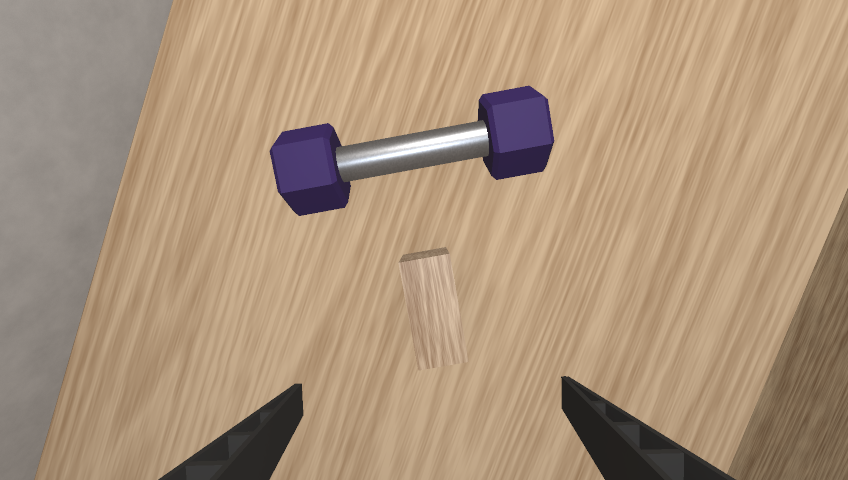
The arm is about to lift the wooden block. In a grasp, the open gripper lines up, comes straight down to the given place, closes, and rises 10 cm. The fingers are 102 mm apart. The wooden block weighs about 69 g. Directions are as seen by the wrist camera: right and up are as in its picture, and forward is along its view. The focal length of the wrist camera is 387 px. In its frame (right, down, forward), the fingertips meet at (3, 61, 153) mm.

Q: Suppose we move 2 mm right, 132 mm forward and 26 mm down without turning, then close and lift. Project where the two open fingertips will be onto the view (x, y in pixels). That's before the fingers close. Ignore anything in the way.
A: (361, 361) and (500, 357)

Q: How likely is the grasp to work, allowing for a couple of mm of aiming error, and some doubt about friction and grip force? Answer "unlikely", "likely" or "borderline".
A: borderline

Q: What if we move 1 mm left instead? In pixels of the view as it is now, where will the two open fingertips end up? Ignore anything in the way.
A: (299, 399) and (558, 392)

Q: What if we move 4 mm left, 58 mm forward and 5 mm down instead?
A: (329, 364) and (516, 359)

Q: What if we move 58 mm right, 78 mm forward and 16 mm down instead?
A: (441, 373) and (613, 368)

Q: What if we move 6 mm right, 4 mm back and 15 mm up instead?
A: (315, 365) and (581, 358)

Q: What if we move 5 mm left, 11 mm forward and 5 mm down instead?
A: (299, 400) and (540, 394)

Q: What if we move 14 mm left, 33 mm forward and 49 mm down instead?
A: (295, 472) and (507, 466)

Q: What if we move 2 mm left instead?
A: (297, 399) and (556, 392)

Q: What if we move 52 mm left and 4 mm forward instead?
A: (177, 395) and (429, 388)
